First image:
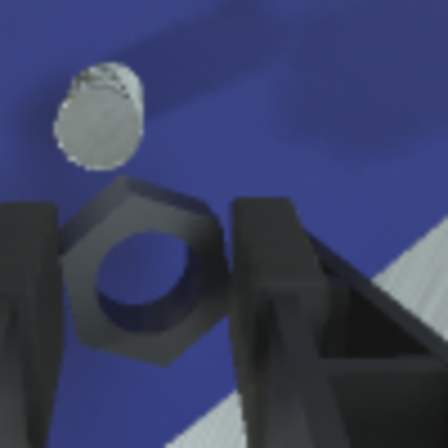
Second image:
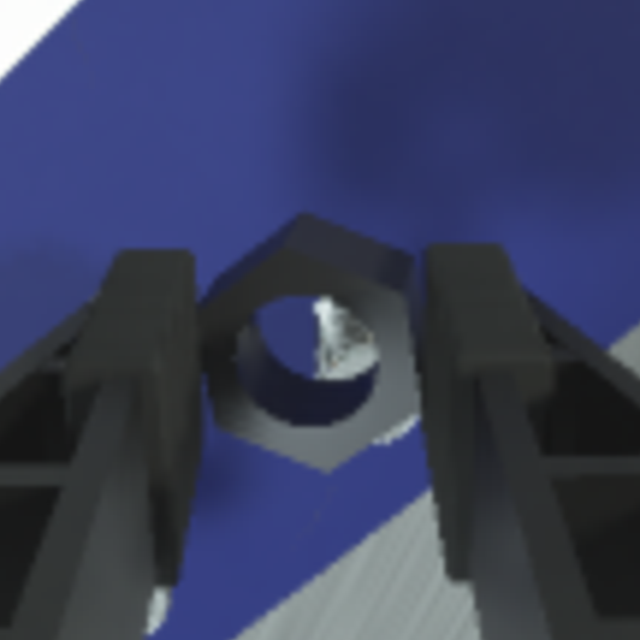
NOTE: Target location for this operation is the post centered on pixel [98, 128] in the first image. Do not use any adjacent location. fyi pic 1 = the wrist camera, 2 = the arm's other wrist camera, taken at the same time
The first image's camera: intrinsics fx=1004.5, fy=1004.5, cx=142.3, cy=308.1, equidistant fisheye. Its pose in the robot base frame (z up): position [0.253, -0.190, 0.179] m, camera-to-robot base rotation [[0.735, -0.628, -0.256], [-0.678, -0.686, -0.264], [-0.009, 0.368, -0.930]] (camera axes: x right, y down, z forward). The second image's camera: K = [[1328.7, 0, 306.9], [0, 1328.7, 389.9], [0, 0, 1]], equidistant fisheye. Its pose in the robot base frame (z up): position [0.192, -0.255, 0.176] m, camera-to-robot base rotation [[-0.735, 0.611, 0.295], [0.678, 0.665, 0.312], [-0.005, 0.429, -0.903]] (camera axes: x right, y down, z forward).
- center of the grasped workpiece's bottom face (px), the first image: [136, 256]
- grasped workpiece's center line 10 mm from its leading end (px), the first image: [149, 283]
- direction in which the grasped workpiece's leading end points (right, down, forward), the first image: [-0.15, -0.36, 0.92]
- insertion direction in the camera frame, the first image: [0.01, -0.37, 0.93]
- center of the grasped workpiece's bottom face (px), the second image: [324, 319]
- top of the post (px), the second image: [371, 397]
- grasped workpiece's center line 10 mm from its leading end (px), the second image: [306, 362]
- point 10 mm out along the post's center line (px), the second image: [374, 440]
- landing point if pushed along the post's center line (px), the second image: [323, 275]
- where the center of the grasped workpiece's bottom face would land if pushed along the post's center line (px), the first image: [138, 228]
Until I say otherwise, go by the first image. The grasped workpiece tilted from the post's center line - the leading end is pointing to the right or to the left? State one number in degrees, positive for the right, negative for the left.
-9
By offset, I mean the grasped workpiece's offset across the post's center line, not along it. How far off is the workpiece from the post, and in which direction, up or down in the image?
14.1 mm down
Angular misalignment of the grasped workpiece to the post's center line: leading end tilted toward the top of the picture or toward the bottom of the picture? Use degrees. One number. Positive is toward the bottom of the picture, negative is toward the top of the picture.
0
